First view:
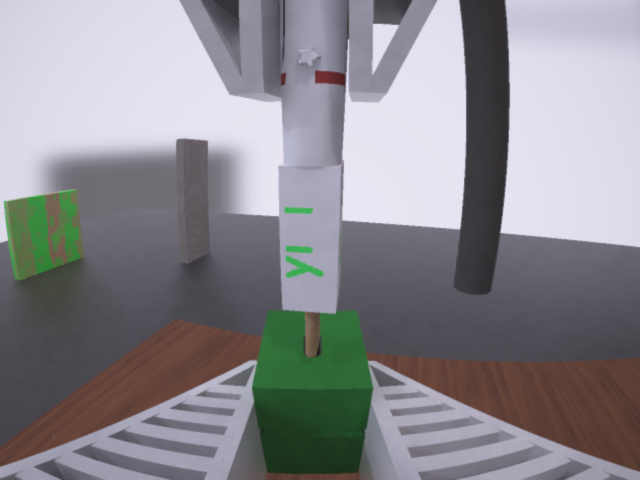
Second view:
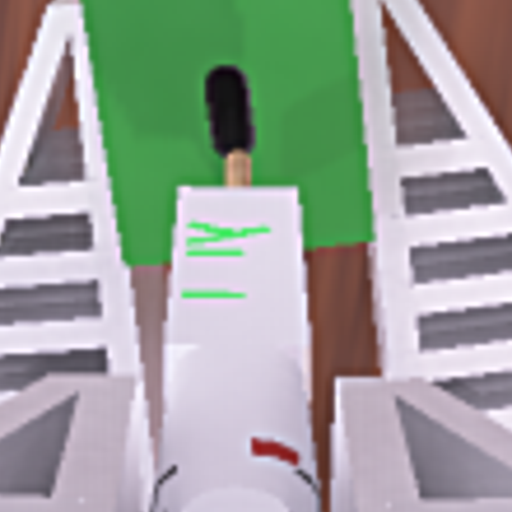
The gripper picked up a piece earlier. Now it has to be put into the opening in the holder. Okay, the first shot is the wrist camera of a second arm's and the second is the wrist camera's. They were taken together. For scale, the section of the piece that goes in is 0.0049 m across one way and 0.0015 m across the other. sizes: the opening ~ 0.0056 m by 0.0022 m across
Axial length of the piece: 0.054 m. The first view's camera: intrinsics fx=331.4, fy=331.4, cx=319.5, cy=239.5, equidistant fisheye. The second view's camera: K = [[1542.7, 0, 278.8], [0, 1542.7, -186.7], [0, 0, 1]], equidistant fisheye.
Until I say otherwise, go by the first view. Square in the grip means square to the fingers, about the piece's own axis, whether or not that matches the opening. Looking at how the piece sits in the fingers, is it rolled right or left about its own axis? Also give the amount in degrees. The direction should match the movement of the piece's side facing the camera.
0°

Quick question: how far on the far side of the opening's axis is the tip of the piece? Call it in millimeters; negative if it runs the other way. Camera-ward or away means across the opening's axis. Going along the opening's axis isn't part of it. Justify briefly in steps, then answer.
The first view: leading end at (312, 346), opening at (312, 344)
The second view: leading end at (238, 187), opening at (230, 112)
Let g be the gap along the axis, d the offset away from the first view's camera, and s the offset to the right in the first view
s ≈ 0.1 mm
In the first view it looks -0.3 mm out along the axis: 0.79 g + 0.62 d = -0.3
In the second view it looks 4.4 mm out along the axis: 0.37 g - 0.92 d - 0.14 s = 4.4
Solving: g = 2.6 mm, d = -3.8 mm
Final answer: -3.8
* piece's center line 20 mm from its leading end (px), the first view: (313, 200)
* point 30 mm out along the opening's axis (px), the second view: (223, 380)
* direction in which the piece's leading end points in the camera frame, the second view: [-0.02, -0.18, 0.98]
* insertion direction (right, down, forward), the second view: [-0.02, -0.18, 0.98]
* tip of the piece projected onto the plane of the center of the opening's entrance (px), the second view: (238, 170)
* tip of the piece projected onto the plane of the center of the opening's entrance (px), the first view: (312, 360)

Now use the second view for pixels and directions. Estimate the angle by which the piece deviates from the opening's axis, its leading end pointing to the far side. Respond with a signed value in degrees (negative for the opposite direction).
0
